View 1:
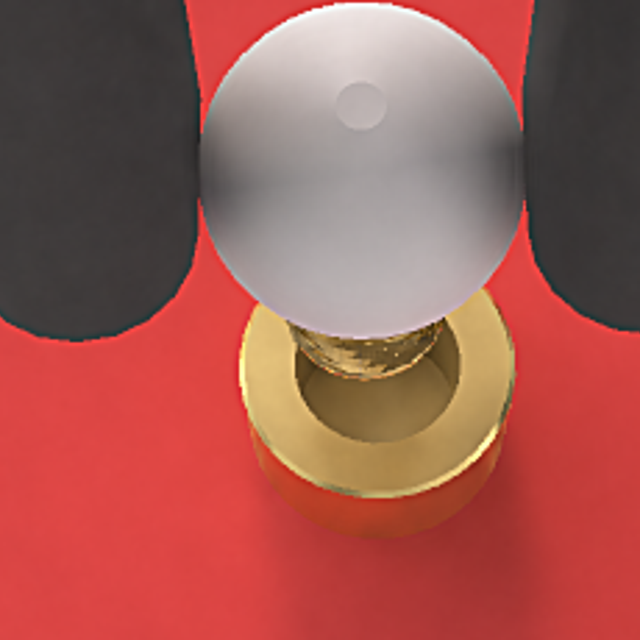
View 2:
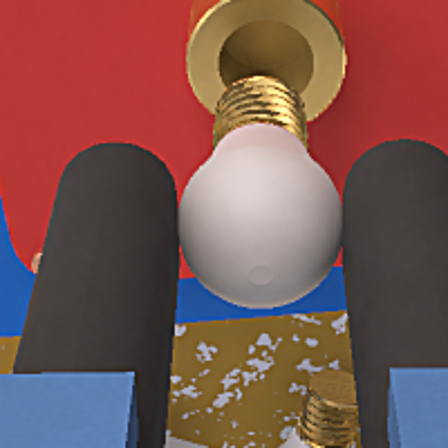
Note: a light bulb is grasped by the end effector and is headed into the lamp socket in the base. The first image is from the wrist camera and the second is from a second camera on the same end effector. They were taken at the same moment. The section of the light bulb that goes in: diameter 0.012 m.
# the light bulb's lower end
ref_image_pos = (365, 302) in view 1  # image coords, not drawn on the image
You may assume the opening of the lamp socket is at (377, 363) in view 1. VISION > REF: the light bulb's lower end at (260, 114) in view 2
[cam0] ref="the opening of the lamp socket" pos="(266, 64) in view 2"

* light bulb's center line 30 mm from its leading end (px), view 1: (361, 136)
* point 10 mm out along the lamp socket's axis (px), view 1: (377, 317)
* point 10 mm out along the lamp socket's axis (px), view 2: (266, 97)
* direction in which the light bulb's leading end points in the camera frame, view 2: [-0.02, -0.60, 0.80]
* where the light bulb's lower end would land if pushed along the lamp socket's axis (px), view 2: (259, 66)
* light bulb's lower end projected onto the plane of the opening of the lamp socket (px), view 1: (366, 368)
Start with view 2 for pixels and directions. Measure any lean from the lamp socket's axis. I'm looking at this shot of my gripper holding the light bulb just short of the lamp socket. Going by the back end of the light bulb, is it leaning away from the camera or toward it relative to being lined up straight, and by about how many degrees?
Away from the camera, 4°
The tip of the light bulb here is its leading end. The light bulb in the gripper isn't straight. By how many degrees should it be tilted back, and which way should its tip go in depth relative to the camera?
4°, tip away from the camera
